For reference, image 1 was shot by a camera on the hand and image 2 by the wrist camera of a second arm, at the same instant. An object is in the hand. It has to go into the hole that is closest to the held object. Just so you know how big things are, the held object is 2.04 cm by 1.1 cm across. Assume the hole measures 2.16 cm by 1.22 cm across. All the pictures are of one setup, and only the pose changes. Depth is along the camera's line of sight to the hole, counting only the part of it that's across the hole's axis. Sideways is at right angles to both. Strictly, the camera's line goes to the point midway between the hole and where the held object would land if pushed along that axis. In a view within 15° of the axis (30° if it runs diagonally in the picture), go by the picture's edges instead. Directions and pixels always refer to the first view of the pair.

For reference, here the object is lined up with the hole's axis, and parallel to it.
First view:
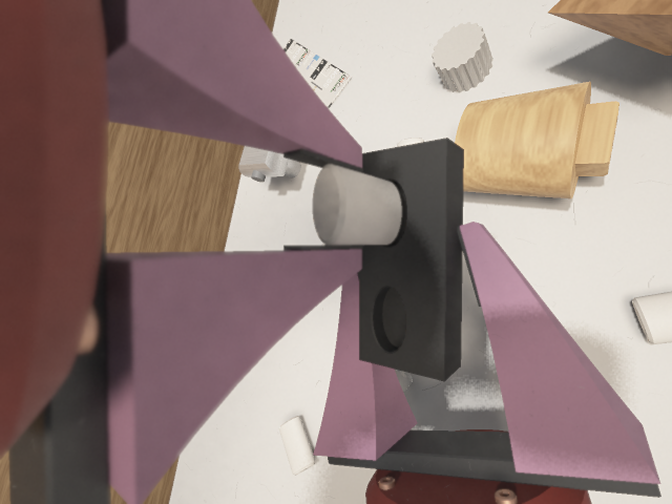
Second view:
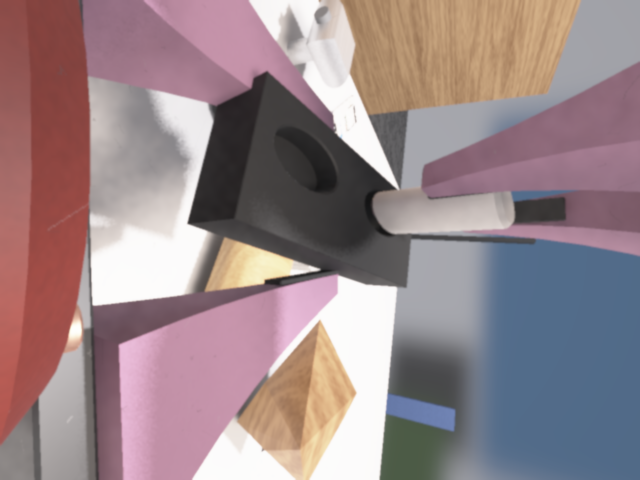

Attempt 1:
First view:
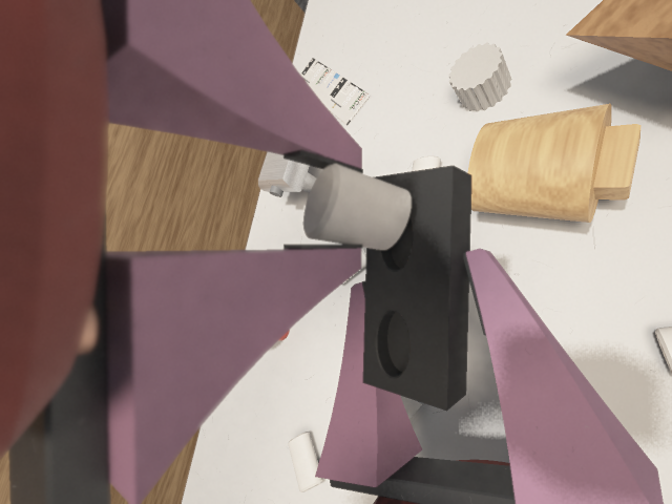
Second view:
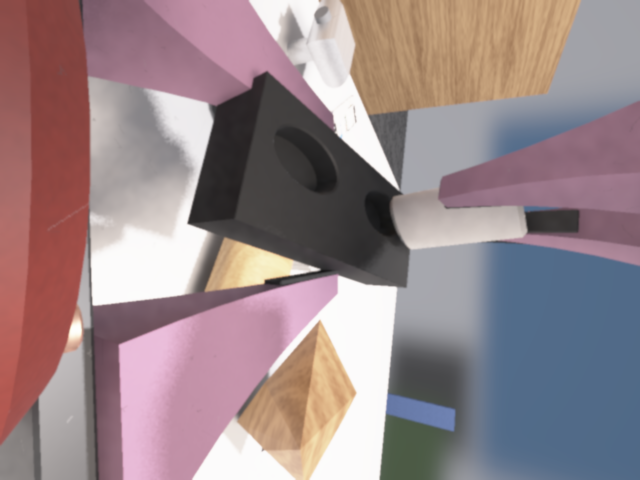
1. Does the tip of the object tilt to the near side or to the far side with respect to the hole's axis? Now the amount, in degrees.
near side, 7°
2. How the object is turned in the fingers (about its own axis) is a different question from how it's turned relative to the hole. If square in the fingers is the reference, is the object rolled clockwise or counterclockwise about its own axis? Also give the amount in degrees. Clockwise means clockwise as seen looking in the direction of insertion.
clockwise, 25°
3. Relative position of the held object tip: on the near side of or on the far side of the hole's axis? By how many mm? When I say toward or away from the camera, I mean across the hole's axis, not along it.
near side, 1.0 mm
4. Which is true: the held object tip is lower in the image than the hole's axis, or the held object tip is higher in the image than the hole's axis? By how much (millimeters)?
higher, 5.4 mm
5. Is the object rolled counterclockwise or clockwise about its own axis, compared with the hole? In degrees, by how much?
clockwise, 25°
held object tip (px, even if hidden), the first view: [395, 220]

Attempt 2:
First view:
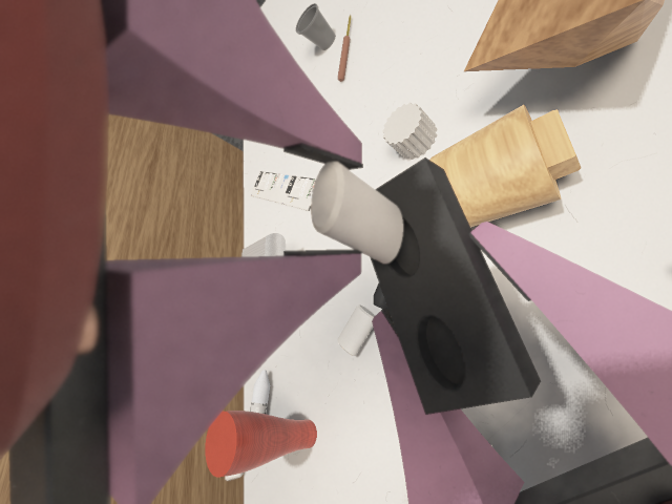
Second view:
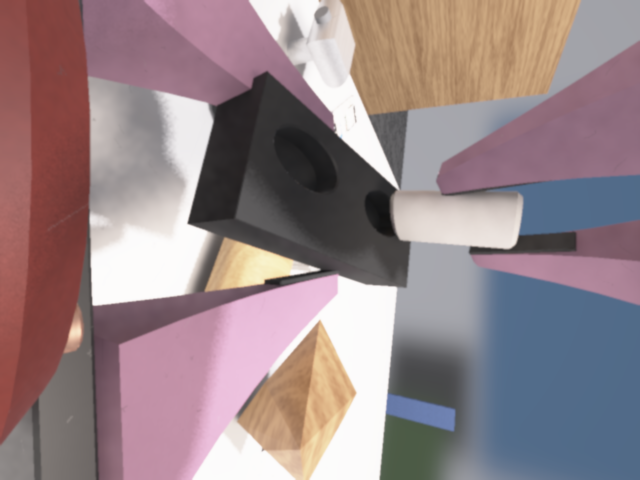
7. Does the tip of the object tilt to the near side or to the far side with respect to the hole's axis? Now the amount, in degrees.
near side, 5°
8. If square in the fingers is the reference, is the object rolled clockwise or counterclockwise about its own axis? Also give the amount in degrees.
counterclockwise, 8°
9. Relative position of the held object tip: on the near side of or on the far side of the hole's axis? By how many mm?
far side, 2.5 mm
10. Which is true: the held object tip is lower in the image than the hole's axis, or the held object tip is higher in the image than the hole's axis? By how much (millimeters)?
higher, 2.9 mm
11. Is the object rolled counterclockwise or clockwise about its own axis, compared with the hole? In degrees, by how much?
clockwise, 18°
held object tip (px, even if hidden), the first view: [389, 233]

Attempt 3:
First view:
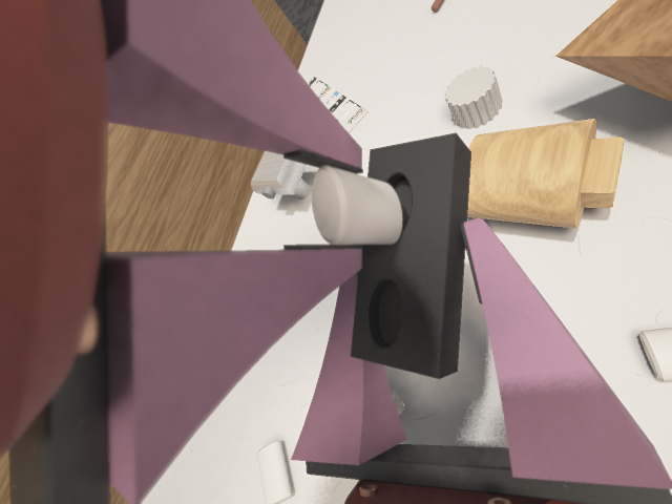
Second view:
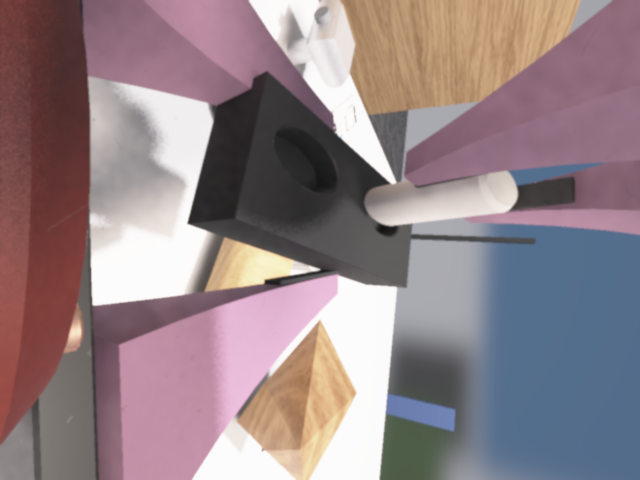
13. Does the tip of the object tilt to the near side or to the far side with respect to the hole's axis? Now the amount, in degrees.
far side, 5°
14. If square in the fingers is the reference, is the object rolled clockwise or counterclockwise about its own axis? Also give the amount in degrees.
counterclockwise, 12°
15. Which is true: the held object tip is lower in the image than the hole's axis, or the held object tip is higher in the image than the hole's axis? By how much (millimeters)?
lower, 3.1 mm
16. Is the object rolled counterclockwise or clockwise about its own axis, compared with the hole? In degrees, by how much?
counterclockwise, 12°
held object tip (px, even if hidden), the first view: [387, 213]
